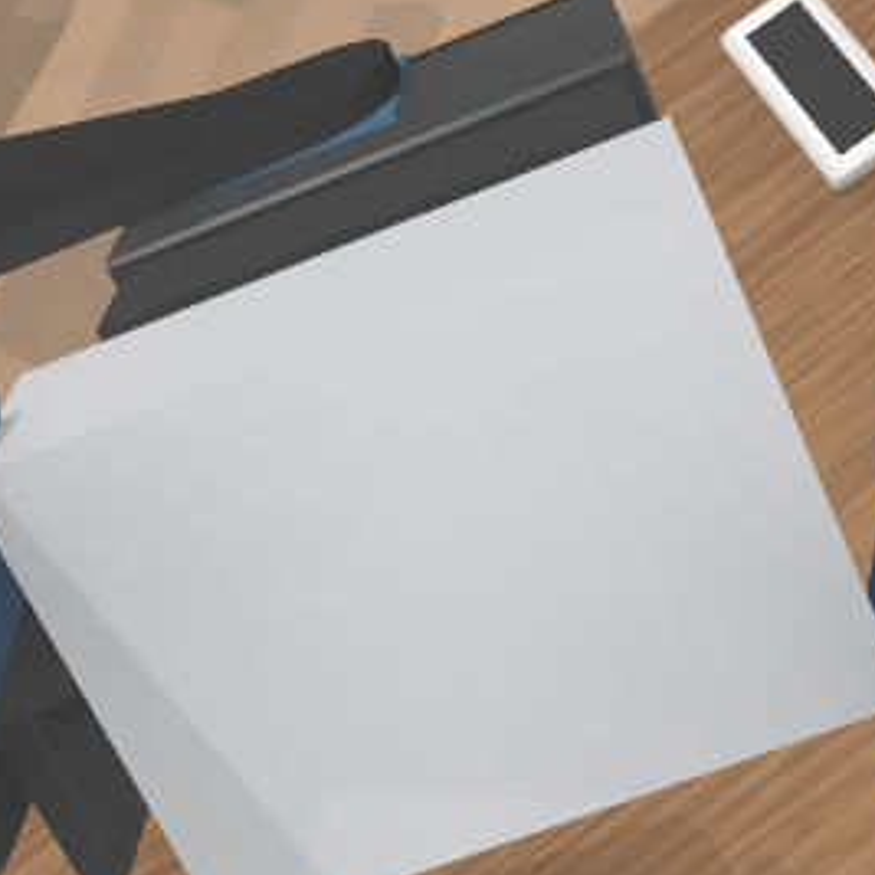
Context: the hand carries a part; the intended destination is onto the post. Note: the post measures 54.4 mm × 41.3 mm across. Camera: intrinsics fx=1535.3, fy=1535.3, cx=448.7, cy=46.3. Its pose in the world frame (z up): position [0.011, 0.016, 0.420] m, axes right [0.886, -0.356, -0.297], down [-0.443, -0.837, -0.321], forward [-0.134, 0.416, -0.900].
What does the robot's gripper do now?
It's lined up and straight, so slide it straight on.
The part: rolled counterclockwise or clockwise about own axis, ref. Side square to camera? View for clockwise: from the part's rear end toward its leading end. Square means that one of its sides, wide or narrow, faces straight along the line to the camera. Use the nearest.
Counterclockwise
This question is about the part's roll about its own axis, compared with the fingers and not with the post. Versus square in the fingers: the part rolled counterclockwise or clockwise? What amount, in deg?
Counterclockwise, 24°
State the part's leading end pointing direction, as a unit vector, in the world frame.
[0.00, 0.63, -0.78]
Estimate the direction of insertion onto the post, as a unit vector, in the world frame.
[0.00, 0.63, -0.78]
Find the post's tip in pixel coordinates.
(447, 410)
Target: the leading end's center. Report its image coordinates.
(446, 474)
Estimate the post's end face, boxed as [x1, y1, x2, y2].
[95, 115, 790, 673]
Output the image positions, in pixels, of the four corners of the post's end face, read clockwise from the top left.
(95, 330), (634, 115), (790, 487), (281, 673)
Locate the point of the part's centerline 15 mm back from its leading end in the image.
(445, 576)
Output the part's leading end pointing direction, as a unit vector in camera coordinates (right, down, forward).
[0.01, -0.27, 0.96]
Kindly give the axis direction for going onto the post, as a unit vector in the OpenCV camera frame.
[0.01, -0.28, 0.96]
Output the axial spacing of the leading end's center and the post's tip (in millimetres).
11.1 mm
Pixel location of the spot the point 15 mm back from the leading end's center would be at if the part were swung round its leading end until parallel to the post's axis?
(445, 577)
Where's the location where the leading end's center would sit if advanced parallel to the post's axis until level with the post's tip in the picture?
(447, 410)
